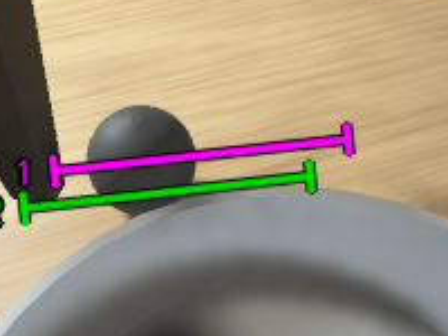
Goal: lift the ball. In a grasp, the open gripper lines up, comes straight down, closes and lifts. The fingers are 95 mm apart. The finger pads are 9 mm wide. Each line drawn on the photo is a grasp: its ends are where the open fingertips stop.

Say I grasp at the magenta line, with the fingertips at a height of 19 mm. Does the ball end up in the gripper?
Yes.
